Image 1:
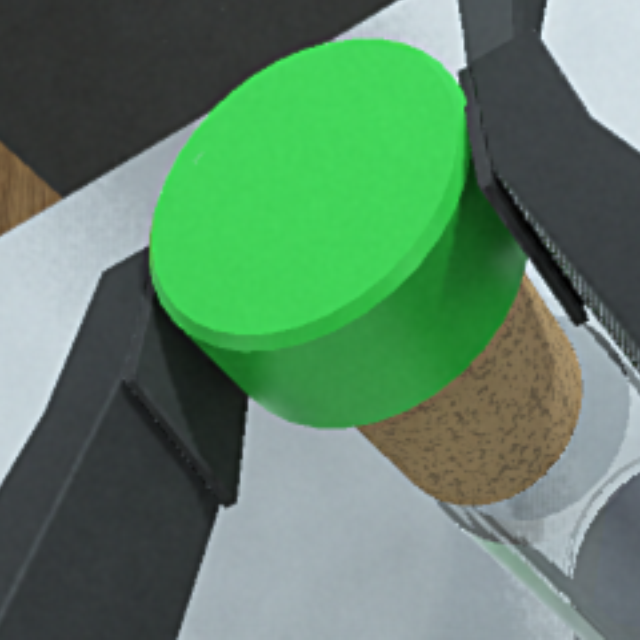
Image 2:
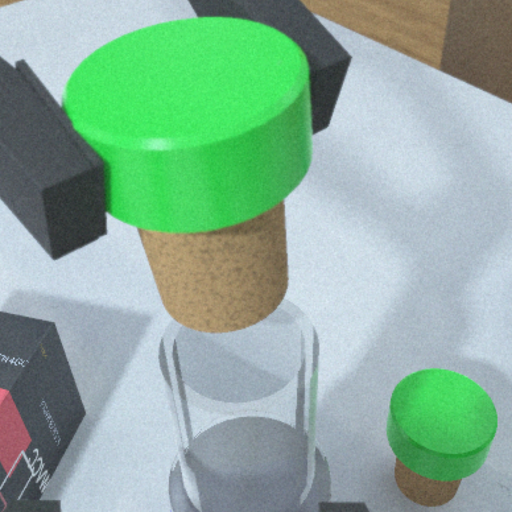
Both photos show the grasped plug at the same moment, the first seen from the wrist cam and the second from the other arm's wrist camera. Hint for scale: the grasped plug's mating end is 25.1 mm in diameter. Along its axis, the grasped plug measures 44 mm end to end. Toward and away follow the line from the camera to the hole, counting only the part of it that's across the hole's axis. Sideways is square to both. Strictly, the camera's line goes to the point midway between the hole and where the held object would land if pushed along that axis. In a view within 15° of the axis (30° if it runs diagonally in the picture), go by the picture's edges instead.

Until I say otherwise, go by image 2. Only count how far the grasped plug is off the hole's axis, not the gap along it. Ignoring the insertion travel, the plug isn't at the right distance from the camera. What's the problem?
It's too far from the camera.
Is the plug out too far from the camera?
Yes
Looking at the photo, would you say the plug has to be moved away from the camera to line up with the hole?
No
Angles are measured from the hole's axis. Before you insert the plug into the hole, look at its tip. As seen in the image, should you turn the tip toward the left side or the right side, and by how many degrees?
The left side, 4 degrees
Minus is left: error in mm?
-2 mm
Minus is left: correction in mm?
2 mm
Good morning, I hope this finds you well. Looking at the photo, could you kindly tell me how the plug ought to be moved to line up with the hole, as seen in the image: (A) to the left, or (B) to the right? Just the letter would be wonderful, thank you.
B
